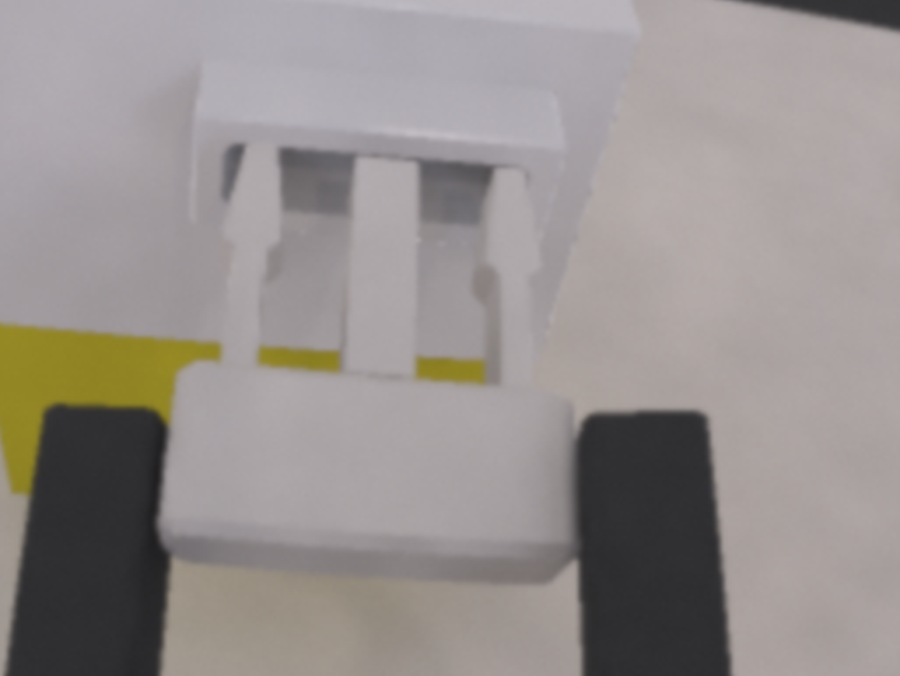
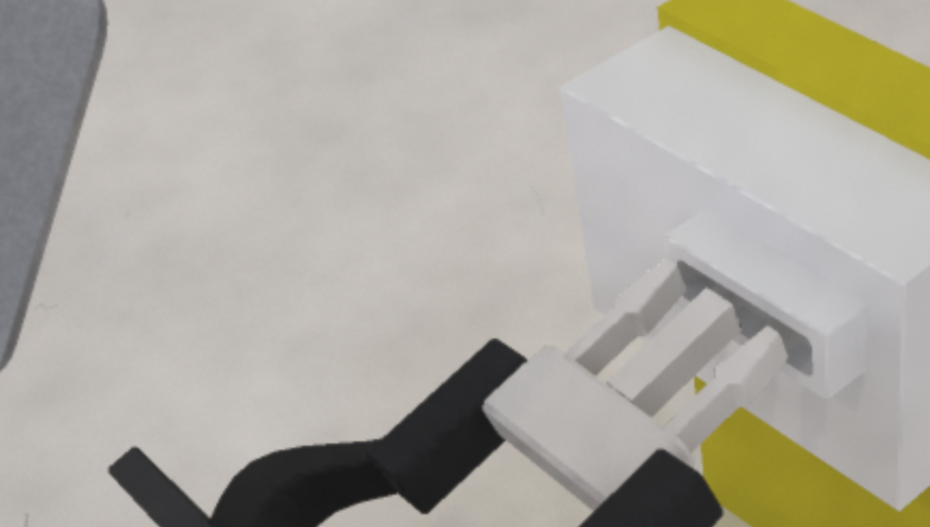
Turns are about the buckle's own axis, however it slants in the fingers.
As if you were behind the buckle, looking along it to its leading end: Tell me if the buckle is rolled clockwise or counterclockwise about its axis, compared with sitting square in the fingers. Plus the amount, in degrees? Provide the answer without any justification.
clockwise, 10°

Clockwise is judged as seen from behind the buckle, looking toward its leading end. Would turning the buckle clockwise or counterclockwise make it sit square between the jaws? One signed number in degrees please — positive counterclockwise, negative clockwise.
10

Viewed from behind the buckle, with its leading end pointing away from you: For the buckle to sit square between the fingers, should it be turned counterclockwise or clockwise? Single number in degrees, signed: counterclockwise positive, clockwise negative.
10

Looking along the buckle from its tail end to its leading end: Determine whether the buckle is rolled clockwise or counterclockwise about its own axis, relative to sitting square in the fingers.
clockwise
